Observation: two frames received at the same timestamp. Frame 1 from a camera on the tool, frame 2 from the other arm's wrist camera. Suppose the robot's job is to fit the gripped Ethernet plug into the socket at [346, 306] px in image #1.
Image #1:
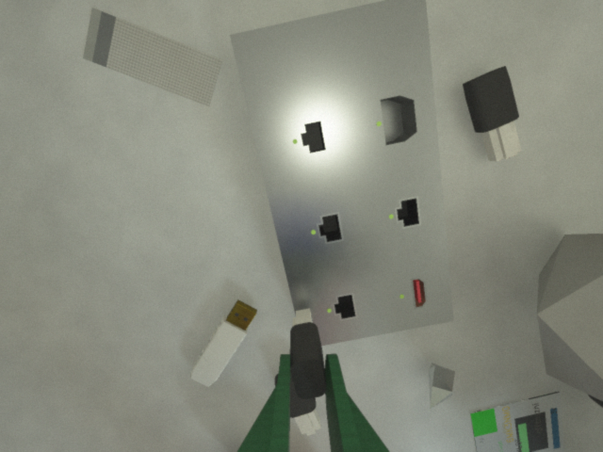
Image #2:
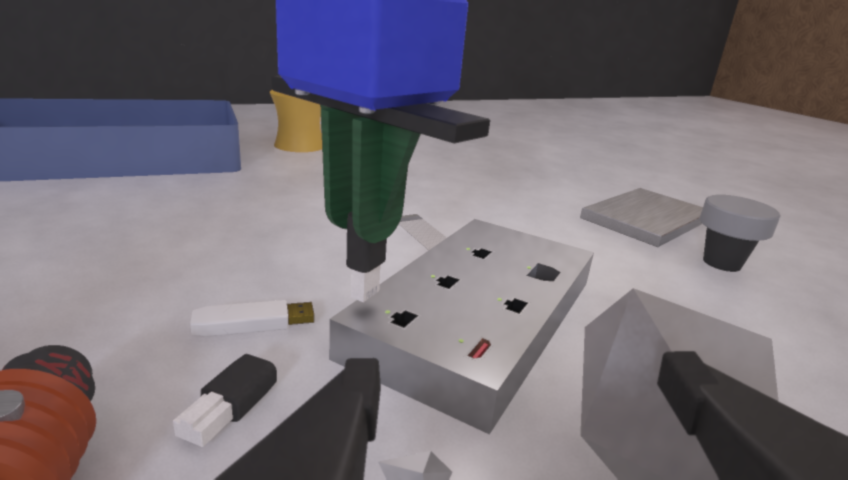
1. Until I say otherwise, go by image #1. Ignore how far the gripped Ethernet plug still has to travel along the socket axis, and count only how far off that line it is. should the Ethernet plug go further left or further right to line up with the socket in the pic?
further right

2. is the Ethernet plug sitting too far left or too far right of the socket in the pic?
too far left

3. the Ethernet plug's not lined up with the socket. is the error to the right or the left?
to the left
